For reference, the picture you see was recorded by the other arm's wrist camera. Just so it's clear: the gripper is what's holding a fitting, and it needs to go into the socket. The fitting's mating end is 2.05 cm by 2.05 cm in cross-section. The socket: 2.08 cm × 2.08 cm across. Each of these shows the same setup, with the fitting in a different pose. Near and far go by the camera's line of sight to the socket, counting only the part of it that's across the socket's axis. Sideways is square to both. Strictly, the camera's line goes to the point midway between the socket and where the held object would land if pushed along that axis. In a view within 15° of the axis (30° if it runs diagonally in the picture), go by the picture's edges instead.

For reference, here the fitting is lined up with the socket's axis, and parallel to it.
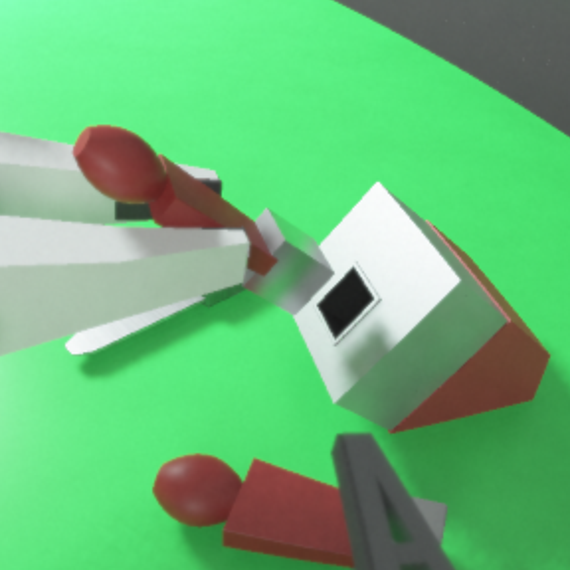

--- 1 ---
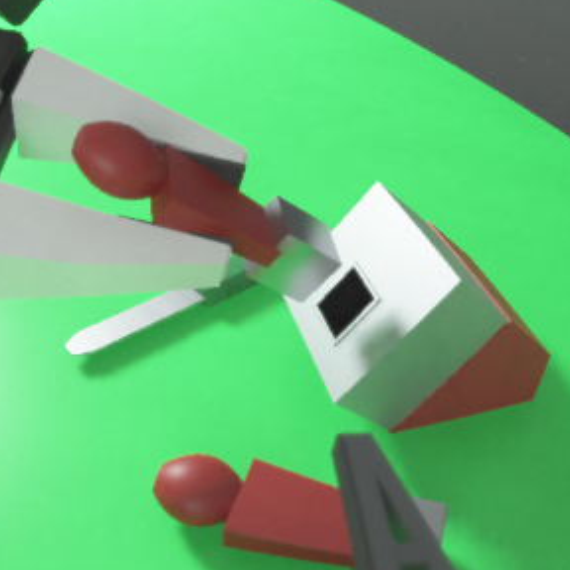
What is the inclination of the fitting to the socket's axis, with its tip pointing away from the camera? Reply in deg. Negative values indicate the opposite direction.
-2
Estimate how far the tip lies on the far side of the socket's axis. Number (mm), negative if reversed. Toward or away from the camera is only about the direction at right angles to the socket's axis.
-1.9
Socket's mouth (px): x=344, y=301
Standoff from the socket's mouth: 21.2 mm

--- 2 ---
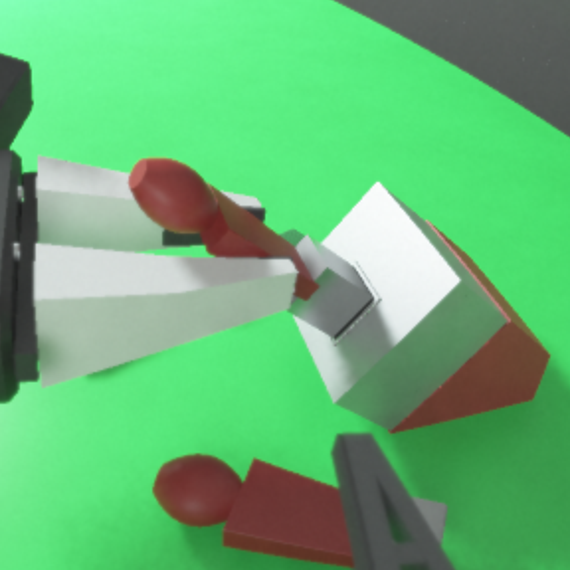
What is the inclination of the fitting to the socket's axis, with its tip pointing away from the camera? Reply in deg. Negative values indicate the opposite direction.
0
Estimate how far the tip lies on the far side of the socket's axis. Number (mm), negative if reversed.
0.1
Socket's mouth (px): x=344, y=301
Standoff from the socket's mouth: 0.9 mm

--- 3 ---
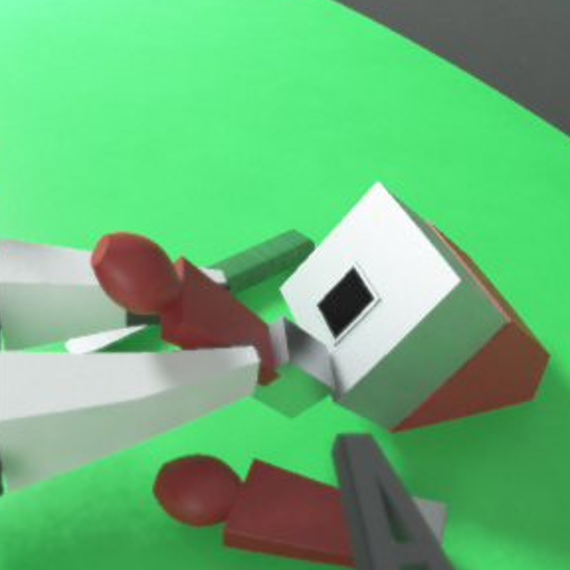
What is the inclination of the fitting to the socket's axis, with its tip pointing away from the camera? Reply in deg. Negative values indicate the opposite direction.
-2
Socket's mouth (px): x=344, y=301
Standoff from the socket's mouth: 1.2 mm
